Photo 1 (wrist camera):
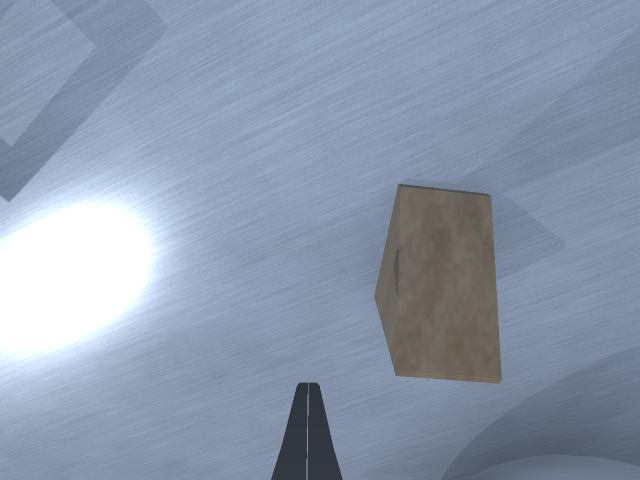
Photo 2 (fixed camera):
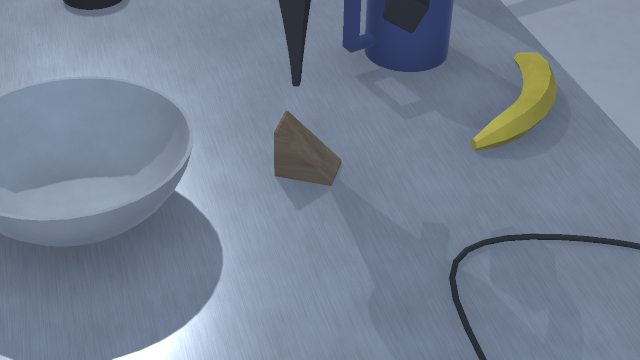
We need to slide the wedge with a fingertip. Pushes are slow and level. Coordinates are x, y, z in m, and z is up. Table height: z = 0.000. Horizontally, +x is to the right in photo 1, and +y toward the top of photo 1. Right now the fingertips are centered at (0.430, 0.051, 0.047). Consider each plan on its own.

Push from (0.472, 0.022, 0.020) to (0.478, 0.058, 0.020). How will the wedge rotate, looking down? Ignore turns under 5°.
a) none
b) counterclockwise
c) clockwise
b

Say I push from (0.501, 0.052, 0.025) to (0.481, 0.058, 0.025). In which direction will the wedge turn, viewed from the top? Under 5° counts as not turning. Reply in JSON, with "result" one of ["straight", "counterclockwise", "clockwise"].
{"result": "straight"}

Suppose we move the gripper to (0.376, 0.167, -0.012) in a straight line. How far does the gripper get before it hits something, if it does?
About 0.112 m

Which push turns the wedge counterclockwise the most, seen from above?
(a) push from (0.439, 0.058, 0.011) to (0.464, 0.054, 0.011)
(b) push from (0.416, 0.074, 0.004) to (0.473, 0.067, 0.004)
(a)
